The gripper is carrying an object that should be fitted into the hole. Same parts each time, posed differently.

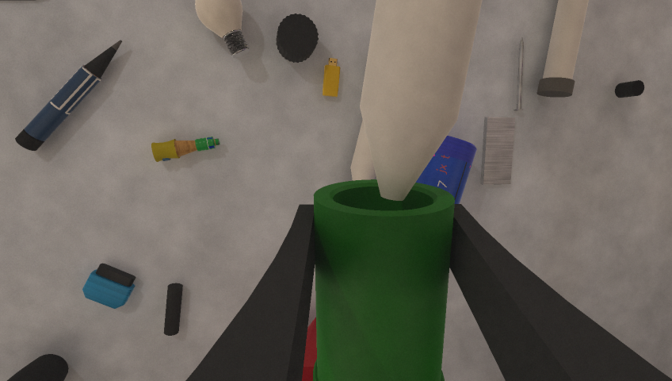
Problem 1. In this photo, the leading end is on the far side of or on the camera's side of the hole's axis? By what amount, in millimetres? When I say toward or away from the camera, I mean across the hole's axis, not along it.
5.8 mm to the camera's side
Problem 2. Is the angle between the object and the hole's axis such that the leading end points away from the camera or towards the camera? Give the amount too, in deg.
4 degrees towards
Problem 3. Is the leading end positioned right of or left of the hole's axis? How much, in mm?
2.8 mm right
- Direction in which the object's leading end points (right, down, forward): [-0.15, 0.97, 0.19]

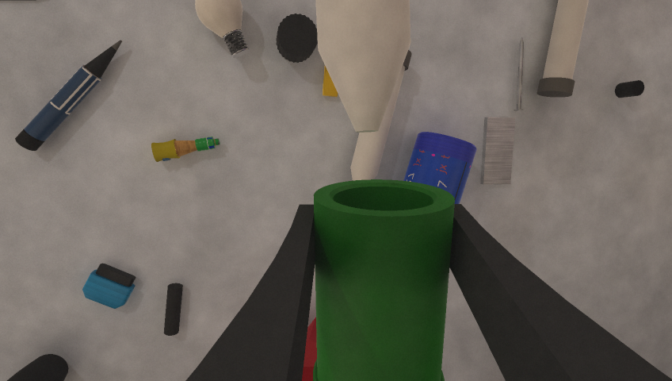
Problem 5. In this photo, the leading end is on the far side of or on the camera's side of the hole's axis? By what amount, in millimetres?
0.4 mm to the far side
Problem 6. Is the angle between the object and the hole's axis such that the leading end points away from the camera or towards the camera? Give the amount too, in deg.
9 degrees towards
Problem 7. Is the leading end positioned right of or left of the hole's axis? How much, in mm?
5.0 mm left
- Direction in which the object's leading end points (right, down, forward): [0.05, 1.00, 0.08]

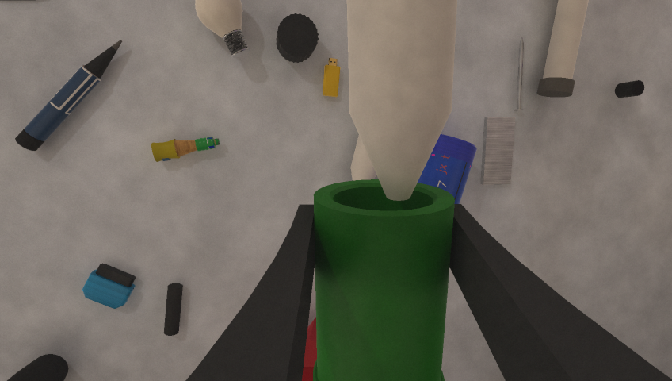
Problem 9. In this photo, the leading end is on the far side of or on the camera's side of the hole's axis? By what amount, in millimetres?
6.4 mm to the camera's side
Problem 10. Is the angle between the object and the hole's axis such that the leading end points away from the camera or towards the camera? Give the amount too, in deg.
2 degrees away
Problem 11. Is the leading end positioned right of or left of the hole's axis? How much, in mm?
4.6 mm right
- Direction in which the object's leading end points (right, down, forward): [0.04, 0.96, 0.28]

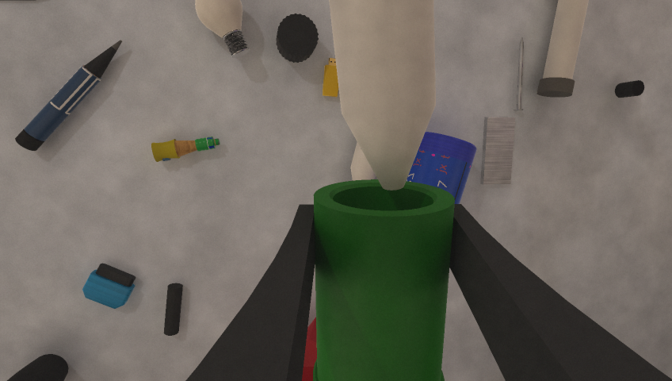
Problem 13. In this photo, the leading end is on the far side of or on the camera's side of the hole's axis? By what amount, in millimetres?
2.3 mm to the far side
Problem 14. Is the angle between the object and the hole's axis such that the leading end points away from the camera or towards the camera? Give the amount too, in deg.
7 degrees away
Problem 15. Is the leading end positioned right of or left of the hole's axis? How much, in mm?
3.1 mm right
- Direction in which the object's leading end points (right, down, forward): [0.12, 0.93, 0.35]

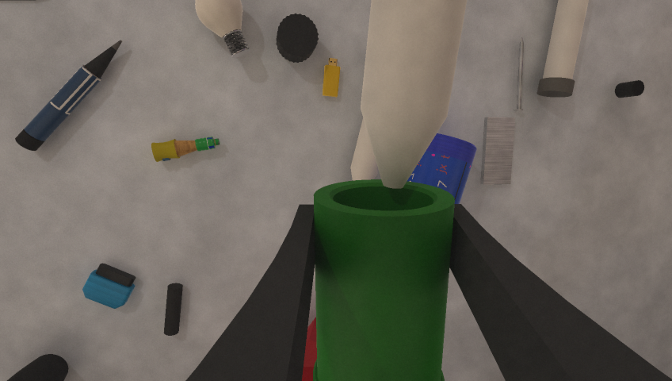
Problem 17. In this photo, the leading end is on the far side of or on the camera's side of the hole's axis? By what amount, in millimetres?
10.0 mm to the far side
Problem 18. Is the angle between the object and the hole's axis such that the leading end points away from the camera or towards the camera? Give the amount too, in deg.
2 degrees away
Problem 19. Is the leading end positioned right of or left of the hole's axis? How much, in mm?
3.2 mm right
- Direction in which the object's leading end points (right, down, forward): [-0.08, 0.95, 0.30]

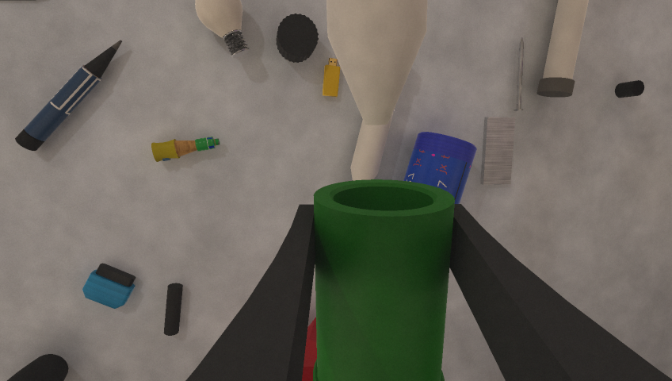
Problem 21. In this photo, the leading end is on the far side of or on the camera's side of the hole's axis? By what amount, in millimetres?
0.6 mm to the camera's side
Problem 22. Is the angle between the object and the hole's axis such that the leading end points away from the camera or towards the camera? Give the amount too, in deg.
1 degree away
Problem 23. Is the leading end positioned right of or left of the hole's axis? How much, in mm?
2.3 mm left
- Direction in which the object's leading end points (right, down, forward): [0.03, 0.96, 0.26]

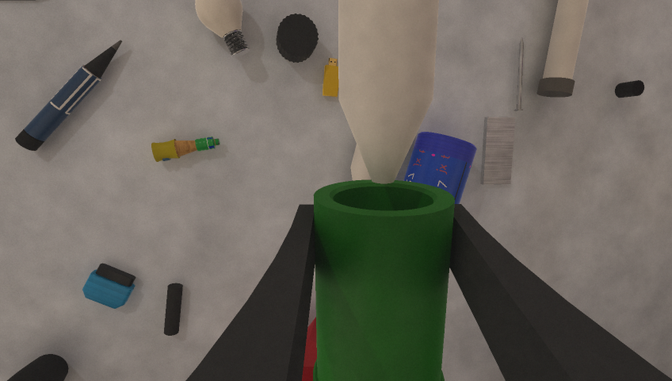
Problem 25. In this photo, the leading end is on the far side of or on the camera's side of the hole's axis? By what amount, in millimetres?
0.0 mm
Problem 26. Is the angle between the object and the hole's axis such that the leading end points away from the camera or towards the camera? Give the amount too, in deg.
0 degrees
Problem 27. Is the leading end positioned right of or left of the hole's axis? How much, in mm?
0.0 mm
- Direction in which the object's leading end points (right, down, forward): [0.00, 0.97, 0.25]

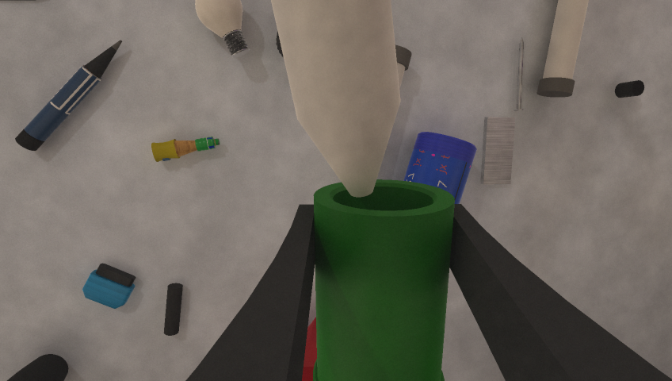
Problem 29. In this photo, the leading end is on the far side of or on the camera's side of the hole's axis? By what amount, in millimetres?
7.9 mm to the camera's side
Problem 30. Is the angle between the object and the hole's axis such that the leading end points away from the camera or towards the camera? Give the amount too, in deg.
12 degrees away
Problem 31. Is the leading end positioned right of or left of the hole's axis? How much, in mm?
6.1 mm left
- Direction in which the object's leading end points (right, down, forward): [0.17, 0.89, 0.42]
